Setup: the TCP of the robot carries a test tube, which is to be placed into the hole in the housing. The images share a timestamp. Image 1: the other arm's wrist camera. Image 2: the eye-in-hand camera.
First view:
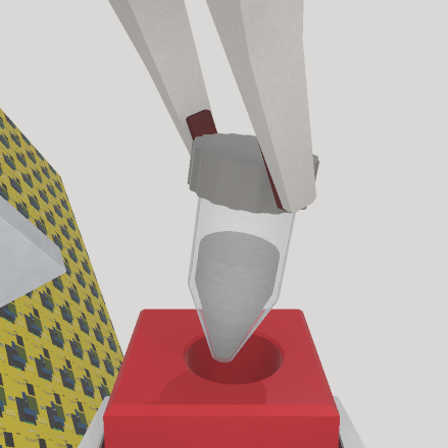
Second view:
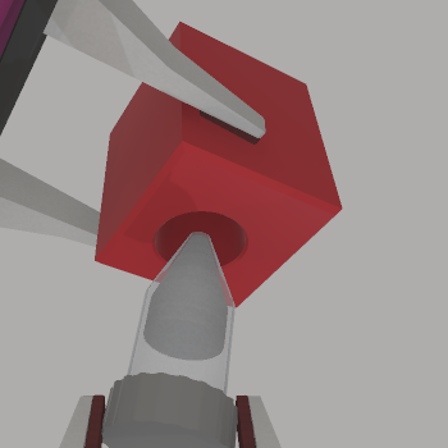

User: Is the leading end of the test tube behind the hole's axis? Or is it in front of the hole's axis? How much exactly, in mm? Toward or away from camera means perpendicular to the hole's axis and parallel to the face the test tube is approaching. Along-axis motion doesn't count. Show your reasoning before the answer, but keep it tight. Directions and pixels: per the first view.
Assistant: The first view: tip at [222, 355], hole at [233, 353]
The second view: tip at [199, 237], hole at [200, 244]
Let g be the gap along the axis, d the offset away from the first view's camera, and s the offset to the right in the first view
s ≈ -2.7 mm
In the first view it looks -0.5 mm out along the axis: 0.85 g + 0.52 d + 0.01 s = -0.5
In the second view it looks 0.0 mm across the axis (right is positive): 0.84 d - 0.55 s = 0.0
Solving: g = 0.5 mm, d = -1.8 mm
Answer: In front, 1.8 mm
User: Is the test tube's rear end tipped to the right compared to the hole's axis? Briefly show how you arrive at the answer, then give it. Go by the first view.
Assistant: Tip at [222, 355]
50 mm back along its center line: [253, 161]
If it were straight, that would be at [222, 154]
The difference has a component of 30.6 px to the right
At about 4.56 px/mm, that's 30.6 / 4.56 = 6.7 mm
Its rear end leans asin(6.7 / 50) = 8° that way, so its tip points to the left
Answer: Yes
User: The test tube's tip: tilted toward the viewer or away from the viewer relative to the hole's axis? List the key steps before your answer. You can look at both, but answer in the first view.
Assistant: If it were straight, the test tube would be seen about 58° from end-on
It's seen about 52° from end-on
Its rear end leans 58 - 52 = 6° toward the viewer, so its tip points away from the viewer
Answer: Away
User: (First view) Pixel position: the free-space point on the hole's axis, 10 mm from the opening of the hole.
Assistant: [233, 316]
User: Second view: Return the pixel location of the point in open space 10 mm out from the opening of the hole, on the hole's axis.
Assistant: [201, 274]
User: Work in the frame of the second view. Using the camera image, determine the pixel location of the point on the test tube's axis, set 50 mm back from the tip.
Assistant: [168, 434]
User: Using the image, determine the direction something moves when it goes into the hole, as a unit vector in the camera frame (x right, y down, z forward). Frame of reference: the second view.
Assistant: [0.00, -0.67, 0.74]
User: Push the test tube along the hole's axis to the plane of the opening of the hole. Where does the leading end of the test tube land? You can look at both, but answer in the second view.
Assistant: [199, 236]
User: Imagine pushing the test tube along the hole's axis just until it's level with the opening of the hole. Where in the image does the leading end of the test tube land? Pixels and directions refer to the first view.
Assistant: [222, 357]
